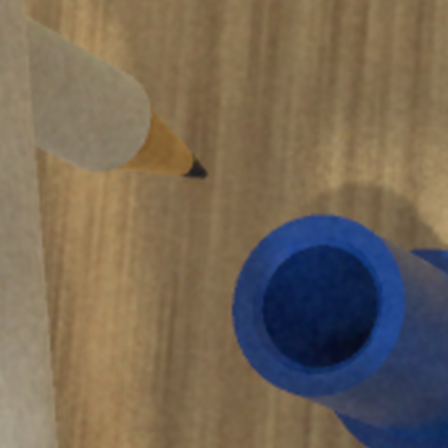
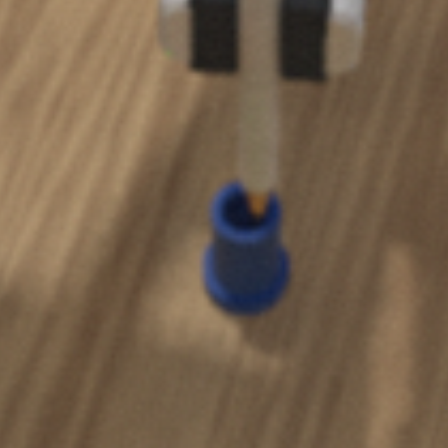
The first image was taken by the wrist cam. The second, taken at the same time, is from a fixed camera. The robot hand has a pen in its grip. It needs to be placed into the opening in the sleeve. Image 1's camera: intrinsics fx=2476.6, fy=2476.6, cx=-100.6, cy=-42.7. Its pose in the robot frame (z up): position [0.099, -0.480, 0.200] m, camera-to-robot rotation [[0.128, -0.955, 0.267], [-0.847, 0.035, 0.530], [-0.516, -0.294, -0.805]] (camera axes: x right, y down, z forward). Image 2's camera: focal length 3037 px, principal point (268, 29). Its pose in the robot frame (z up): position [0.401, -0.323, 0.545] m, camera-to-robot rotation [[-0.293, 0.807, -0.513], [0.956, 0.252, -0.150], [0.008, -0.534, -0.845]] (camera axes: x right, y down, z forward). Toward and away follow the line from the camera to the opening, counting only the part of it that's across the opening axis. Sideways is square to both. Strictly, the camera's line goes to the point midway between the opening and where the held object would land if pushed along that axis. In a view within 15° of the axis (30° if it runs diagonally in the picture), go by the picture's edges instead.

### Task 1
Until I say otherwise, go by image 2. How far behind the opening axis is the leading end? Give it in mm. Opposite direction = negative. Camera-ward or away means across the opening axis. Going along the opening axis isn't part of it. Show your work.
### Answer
Image 2: leading end at (258, 219), opening at (246, 210)
Image 1: leading end at (203, 173), opening at (316, 304)
Let g be the gap along the axis, d the offset away from image 2's camera, and s the offset to the right in image 2
s ≈ 2.4 mm
In image 2 it looks -1.6 mm out along the axis: 0.48 g + 0.88 d = -1.6
In image 1 it looks 11.2 mm out along the axis: 0.41 g - 0.57 d + 0.71 s = 11.2
Solving: g = 11.7 mm, d = -8.2 mm
Answer: -8.2

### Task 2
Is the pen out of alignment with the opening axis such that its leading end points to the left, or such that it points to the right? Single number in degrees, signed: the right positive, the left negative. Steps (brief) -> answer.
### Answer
Leading end at (258, 219)
50 mm back along its center line: (259, 81)
If it were straight, that would be at (260, 82)
The difference has a component of 0.7 px to the left
At about 5.7 px/mm, that's 0.7 / 5.7 = 0.1 mm
Its tail end leans asin(0.1 / 50) = 0° that way
Answer: 0
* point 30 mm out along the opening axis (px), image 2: (246, 132)
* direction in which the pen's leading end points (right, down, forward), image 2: [-0.01, 0.54, 0.84]
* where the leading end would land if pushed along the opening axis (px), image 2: (258, 248)
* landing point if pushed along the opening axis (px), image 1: (267, 208)

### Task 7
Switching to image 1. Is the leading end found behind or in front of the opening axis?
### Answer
behind

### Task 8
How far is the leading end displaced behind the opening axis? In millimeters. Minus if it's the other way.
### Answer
7.2
